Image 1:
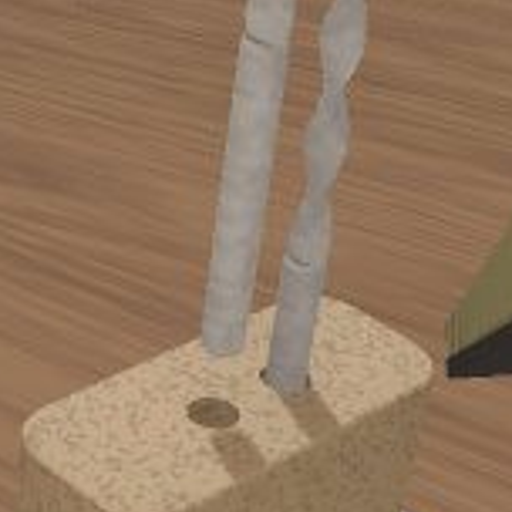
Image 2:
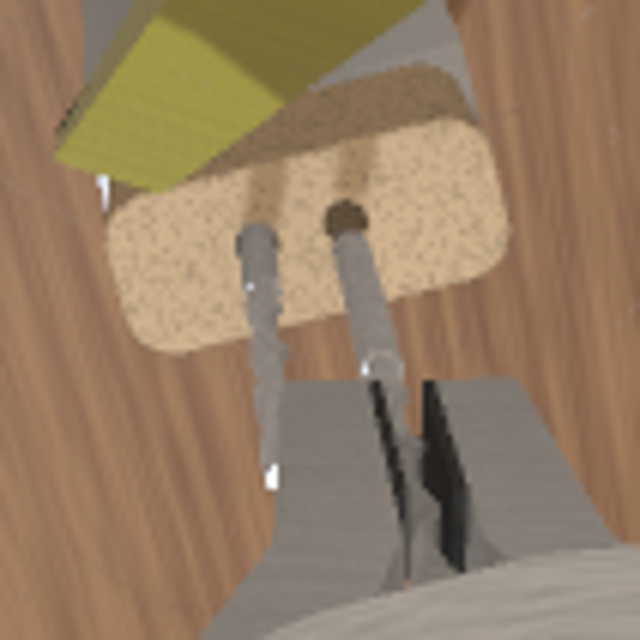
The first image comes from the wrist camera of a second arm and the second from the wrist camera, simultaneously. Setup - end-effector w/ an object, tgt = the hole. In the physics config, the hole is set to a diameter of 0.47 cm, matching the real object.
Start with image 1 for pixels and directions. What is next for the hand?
It's lined up and straight, so push it straight in.

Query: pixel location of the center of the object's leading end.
(221, 347)

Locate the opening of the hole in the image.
(213, 413)

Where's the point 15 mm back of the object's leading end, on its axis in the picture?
(244, 191)

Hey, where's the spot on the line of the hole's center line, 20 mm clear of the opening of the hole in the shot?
(241, 211)

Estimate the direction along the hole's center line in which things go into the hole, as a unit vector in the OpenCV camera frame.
[-0.12, 0.79, 0.60]

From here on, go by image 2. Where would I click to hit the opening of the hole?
(345, 222)

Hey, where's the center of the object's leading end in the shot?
(351, 247)

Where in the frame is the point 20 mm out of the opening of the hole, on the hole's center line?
(364, 300)

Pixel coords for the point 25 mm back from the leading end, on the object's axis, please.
(378, 355)

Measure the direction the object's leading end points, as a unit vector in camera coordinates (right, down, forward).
[-0.06, -0.22, 0.97]

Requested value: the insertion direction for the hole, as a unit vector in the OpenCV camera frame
[-0.06, -0.22, 0.97]

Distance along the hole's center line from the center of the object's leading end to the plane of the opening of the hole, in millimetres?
6.8 mm

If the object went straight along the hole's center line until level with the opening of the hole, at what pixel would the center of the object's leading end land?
(345, 222)

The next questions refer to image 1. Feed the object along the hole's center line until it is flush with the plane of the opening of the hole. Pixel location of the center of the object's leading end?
(212, 412)

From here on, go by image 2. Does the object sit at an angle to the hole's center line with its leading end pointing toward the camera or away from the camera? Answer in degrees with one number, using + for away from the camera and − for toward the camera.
0
